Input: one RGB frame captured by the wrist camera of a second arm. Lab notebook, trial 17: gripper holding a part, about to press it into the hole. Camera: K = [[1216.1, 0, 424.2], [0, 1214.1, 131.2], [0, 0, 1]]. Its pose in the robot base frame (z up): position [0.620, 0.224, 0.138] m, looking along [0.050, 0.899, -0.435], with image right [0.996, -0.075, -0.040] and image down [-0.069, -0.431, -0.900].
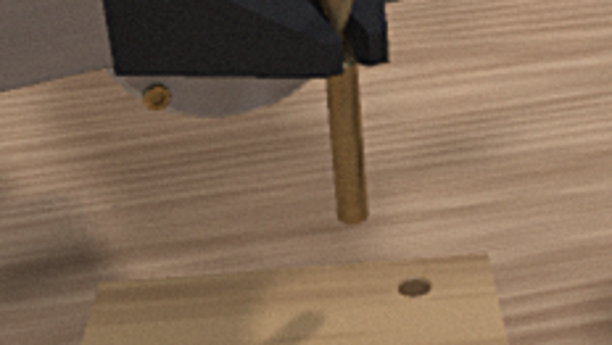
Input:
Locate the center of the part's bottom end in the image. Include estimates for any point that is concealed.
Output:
(353, 218)
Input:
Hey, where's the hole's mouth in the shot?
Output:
(413, 286)
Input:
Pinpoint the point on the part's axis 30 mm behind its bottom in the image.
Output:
(339, 40)
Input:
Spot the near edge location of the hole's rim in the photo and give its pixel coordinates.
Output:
(414, 295)
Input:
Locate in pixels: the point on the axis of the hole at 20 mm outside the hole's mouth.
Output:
(408, 175)
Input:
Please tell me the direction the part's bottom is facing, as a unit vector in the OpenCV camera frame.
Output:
[0.05, 0.91, 0.42]
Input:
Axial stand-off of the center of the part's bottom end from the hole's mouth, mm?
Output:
10.8 mm
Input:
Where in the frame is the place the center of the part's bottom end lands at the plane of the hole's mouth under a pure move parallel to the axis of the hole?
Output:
(357, 276)
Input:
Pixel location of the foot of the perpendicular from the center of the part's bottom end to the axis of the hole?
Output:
(410, 227)
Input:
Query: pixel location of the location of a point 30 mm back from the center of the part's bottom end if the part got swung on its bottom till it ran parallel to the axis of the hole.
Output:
(339, 42)
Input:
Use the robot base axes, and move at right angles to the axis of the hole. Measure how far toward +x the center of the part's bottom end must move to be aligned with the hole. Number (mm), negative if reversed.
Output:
8.9
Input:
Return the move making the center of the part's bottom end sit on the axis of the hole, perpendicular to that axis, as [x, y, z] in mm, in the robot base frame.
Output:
[8.9, -4.1, 0.0]
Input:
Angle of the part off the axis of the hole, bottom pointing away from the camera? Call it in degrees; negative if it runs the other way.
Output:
-1
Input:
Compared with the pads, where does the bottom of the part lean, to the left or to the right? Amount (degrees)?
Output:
0°
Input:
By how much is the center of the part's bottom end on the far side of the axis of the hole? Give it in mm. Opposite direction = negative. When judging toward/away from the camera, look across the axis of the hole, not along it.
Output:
4.0
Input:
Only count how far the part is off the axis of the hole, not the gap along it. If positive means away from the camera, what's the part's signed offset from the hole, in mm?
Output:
+4.0 mm
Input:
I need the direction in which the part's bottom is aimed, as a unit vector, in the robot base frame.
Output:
[0.00, -0.02, -1.00]
